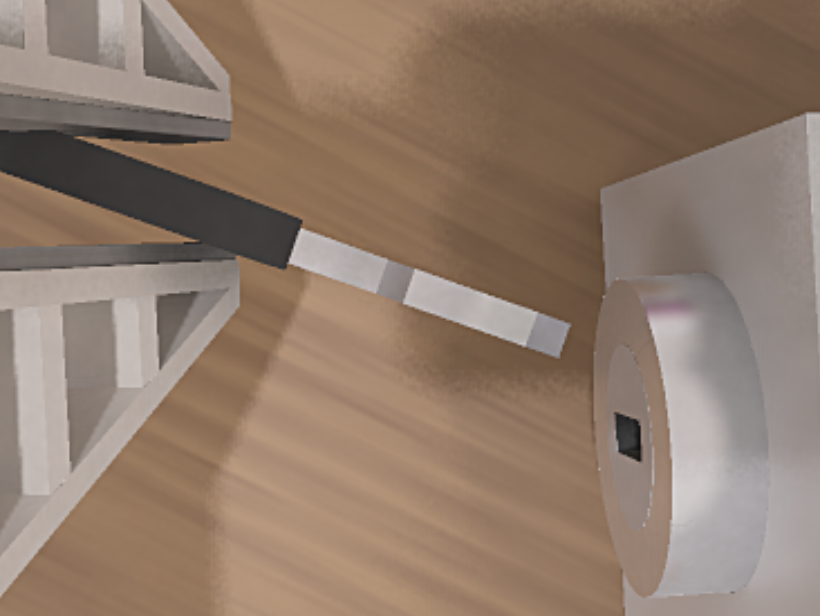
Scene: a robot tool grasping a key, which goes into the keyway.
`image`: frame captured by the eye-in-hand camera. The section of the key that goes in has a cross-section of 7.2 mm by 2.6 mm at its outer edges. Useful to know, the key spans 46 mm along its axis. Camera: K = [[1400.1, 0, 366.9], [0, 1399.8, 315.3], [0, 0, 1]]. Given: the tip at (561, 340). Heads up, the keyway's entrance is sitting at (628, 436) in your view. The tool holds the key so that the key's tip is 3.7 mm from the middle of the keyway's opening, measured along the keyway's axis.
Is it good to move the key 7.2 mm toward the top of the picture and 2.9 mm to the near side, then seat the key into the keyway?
Not yet. That move goes the wrong way. Swing the key's back end 23° toward the bottom of the picture and 3° to the far side, pivoting on its tip. Twist it 2° counterclockwise, as seen from its back end. Move the key 7.2 mm toward the bottom of the picture and 2.9 mm to the near side. Then slide it straight in.

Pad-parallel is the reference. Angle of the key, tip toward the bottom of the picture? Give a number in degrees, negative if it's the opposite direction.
22

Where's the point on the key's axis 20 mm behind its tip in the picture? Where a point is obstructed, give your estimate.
(303, 248)

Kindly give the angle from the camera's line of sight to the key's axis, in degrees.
78

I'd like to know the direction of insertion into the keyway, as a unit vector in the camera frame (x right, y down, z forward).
[1.00, -0.06, 0.05]

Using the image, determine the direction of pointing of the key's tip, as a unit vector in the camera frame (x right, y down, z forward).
[0.94, 0.33, 0.07]

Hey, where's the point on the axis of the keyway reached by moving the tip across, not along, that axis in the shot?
(576, 440)

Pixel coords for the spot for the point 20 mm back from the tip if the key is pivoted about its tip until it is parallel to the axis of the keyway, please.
(287, 357)

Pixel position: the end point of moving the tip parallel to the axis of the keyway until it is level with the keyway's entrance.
(611, 336)

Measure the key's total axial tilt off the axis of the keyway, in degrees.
23
